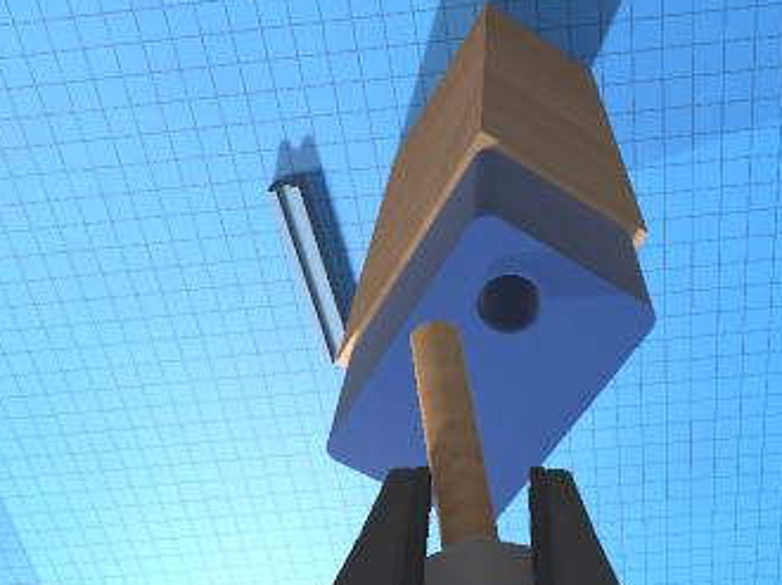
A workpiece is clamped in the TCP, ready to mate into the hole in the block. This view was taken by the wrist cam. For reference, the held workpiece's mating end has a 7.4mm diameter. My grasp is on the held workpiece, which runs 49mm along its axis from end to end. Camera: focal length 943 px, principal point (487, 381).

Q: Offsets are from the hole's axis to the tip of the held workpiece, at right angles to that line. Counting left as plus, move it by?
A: -11.2 mm
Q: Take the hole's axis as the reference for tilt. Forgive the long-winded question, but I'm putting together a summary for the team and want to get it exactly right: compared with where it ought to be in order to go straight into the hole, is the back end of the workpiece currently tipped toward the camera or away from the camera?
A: Away
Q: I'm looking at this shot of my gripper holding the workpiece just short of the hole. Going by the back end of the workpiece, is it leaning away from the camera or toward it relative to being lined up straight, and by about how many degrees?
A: Away from the camera, 19°
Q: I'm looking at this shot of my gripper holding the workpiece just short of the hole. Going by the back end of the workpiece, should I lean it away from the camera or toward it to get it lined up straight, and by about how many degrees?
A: Toward the camera, 19°
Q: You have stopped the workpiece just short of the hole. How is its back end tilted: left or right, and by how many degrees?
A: Right, 10°
